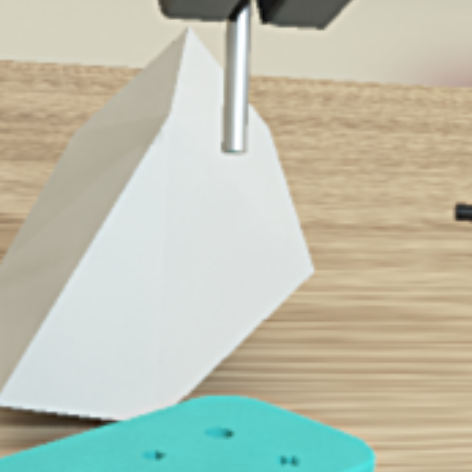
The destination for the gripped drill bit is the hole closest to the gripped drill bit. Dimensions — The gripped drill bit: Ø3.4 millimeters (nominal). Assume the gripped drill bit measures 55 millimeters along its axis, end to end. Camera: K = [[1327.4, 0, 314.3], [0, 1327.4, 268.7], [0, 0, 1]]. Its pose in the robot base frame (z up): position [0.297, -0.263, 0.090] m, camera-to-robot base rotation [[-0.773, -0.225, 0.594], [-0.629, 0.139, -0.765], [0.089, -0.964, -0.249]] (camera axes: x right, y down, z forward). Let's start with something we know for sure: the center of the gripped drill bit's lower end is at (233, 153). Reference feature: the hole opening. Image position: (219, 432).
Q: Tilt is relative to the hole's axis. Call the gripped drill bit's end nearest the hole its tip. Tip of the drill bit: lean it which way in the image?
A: Left
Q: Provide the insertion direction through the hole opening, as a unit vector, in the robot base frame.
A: [0.00, 0.00, -1.00]
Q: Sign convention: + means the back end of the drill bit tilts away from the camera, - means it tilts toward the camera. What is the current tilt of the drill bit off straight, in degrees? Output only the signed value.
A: +13.9
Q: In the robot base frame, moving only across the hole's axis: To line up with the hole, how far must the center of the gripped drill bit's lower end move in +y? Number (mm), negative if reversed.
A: -0.2
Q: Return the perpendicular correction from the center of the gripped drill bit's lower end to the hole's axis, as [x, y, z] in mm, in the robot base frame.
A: [-1.0, -0.2, 0.0]
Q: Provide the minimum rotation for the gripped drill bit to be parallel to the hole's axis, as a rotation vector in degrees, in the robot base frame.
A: [-9, -11, 0]
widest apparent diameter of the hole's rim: 29 px
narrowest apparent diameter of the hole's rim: 11 px
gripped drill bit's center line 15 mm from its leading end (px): (237, 43)
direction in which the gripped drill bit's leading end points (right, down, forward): [-0.04, 1.00, 0.01]
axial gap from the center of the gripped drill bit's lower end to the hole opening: 40.4 mm
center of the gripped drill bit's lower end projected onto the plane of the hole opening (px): (213, 431)
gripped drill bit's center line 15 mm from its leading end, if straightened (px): (242, 42)
